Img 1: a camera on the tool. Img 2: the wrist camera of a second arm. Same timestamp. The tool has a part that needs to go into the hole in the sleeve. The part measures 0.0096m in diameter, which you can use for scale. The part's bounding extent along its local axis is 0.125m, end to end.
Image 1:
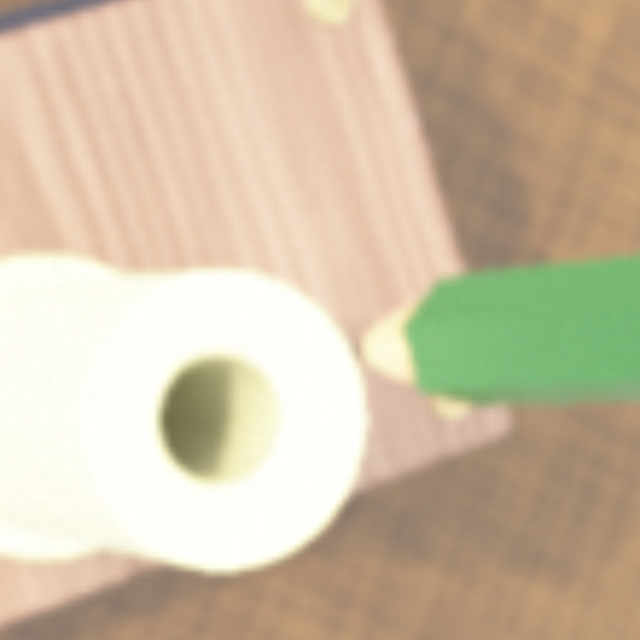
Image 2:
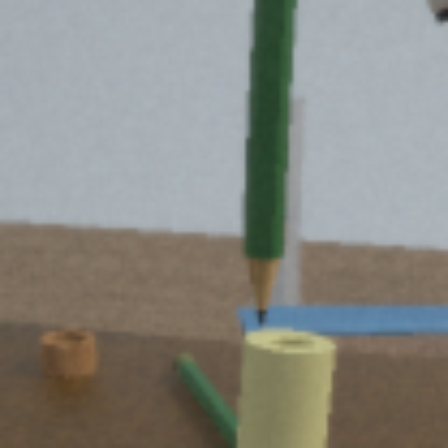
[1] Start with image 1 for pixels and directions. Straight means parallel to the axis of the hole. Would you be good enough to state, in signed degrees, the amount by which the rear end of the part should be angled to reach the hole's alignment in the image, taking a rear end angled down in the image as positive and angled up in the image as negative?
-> +2°
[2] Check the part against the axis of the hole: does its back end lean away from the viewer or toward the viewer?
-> away
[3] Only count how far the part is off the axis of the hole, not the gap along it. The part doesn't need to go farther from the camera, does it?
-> No, it doesn't.
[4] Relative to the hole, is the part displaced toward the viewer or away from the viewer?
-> Away from the viewer
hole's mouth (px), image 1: [225, 420]
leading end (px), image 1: [356, 349]
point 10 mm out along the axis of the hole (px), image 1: [271, 423]
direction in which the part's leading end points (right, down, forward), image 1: [-0.53, 0.02, 0.85]
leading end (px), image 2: [261, 325]
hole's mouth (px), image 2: [290, 341]
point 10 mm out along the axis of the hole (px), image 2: [293, 300]
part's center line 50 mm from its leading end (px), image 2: [269, 110]
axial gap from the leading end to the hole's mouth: 4.9 mm
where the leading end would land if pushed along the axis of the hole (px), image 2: [259, 345]
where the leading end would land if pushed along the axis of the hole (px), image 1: [332, 349]
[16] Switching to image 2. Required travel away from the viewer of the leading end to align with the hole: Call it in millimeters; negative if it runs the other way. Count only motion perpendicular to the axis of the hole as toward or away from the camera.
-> 7.1
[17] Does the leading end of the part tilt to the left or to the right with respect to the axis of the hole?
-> right
